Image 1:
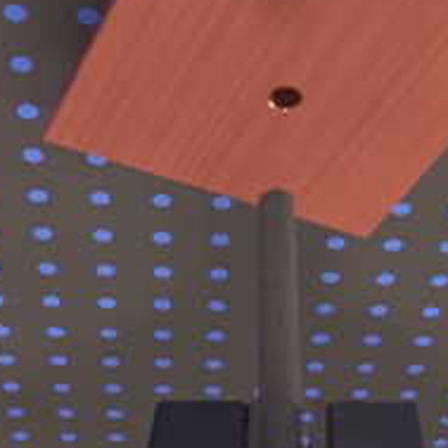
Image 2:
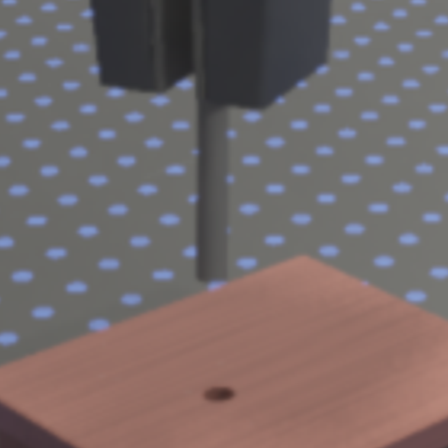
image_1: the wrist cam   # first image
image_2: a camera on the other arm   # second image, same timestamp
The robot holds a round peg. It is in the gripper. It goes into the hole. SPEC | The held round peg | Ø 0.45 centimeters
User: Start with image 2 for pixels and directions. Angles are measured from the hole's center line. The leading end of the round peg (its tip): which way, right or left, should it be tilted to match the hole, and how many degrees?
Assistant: Right, 2°

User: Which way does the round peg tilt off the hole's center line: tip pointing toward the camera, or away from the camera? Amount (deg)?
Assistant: 0 degrees

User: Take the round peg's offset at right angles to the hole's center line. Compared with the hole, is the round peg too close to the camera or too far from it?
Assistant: Too far

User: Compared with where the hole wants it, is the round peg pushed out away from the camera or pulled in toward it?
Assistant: Pushed out
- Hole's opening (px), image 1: [285, 98]
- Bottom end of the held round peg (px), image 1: [276, 200]
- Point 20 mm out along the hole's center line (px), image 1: [284, 218]
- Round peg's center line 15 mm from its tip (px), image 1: [278, 311]
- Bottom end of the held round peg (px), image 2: [211, 277]
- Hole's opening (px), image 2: [218, 393]
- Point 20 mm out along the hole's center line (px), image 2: [214, 268]
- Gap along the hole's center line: 18 mm
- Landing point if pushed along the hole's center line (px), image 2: [215, 389]
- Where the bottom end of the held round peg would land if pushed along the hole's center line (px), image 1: [278, 93]

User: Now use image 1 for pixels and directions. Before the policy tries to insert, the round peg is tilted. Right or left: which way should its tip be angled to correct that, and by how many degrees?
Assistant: Right, 2 degrees

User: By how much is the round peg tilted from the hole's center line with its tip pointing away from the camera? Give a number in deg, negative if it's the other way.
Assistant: 1

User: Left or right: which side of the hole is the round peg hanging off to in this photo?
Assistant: left

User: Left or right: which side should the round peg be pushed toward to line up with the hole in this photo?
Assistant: right
